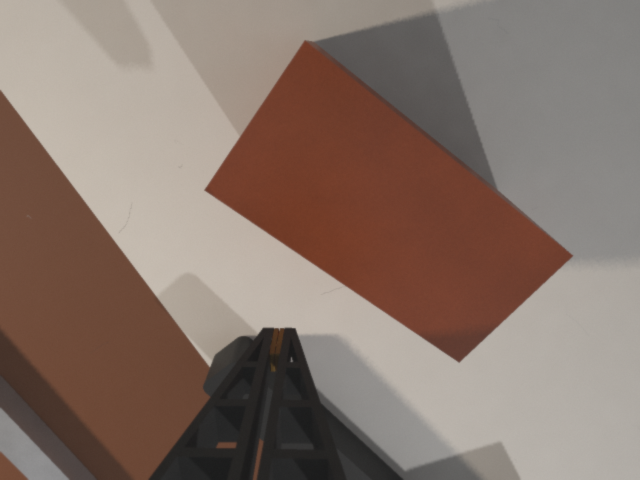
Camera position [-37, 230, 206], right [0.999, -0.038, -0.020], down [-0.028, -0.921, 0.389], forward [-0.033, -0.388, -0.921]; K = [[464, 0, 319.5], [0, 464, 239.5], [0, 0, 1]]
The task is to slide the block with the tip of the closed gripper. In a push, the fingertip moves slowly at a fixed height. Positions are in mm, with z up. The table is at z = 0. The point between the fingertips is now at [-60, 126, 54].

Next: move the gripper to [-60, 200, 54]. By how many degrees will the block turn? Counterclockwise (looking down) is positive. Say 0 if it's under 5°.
-23

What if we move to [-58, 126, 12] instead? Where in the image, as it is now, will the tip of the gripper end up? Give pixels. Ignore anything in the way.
[293, 284]

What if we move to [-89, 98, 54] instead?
[215, 394]

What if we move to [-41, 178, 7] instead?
[324, 173]

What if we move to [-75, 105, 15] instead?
[259, 325]

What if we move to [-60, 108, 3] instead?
[292, 306]

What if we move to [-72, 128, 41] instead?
[253, 313]

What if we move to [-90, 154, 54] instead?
[191, 272]

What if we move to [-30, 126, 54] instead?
[357, 334]
